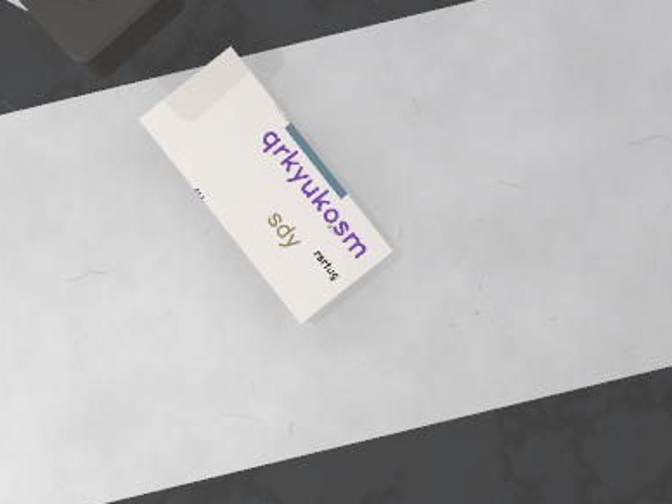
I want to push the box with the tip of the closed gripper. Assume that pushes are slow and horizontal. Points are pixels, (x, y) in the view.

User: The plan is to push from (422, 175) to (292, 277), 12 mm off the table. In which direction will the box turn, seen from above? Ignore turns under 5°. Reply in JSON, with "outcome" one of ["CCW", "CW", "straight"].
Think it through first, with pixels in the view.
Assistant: In the view, it goes mostly left.
The center of mass is at (267, 188).
The push's line passes below the center of mass.
Pushing left, below the center of mass, turns it clockwise.
Answer: {"outcome": "CW"}
